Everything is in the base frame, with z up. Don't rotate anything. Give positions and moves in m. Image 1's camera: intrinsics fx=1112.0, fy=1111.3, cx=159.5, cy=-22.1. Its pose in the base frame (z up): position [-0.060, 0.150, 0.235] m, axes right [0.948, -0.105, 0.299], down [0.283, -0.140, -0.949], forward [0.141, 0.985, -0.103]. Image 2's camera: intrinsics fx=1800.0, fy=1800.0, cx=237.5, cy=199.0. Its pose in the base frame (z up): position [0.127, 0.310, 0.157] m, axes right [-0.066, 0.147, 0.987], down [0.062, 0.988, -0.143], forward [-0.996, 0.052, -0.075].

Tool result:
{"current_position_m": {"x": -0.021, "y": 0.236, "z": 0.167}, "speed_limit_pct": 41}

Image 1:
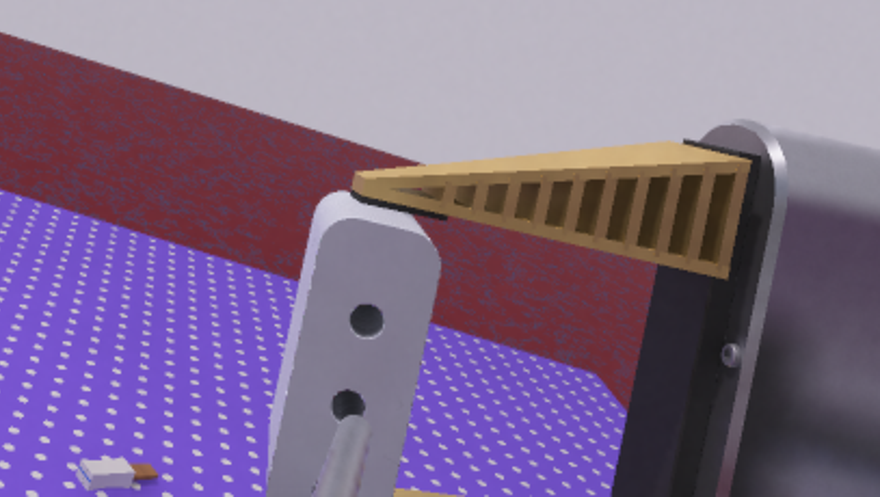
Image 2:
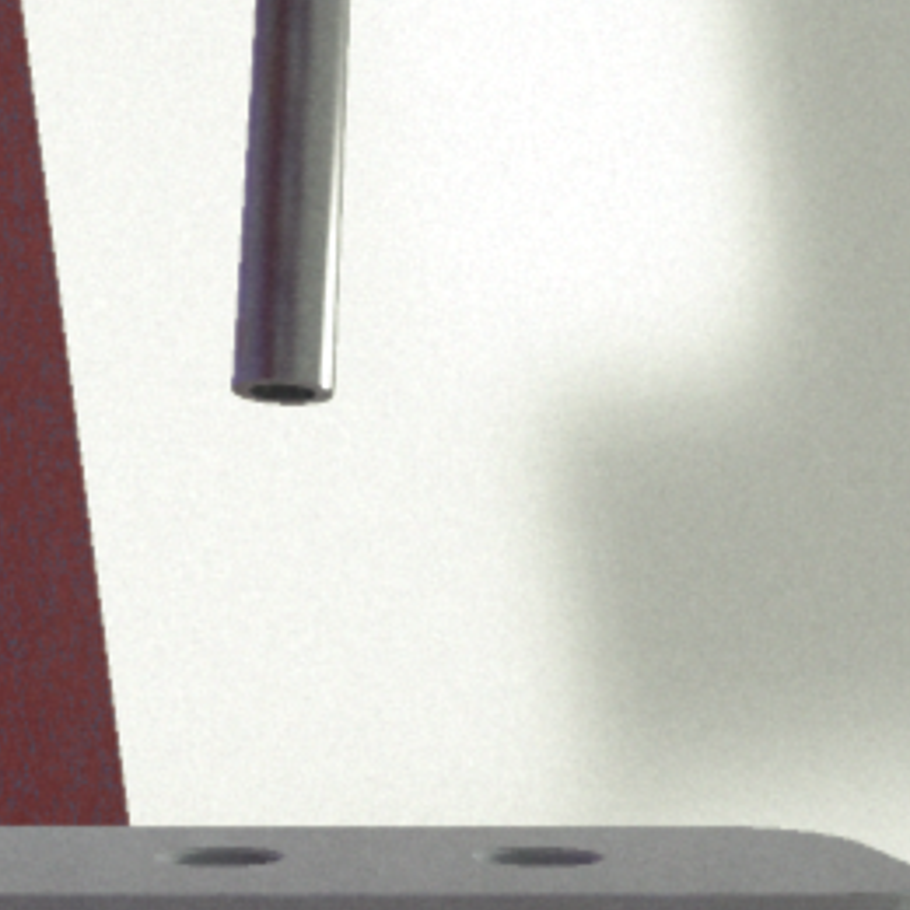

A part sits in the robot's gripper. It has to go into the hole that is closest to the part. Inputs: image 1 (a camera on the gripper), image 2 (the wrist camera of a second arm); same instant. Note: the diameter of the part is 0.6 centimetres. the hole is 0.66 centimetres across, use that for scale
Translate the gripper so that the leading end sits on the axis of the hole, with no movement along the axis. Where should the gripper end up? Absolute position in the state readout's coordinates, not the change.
{"x": -0.020, "y": 0.235, "z": 0.164}
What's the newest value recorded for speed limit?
41%
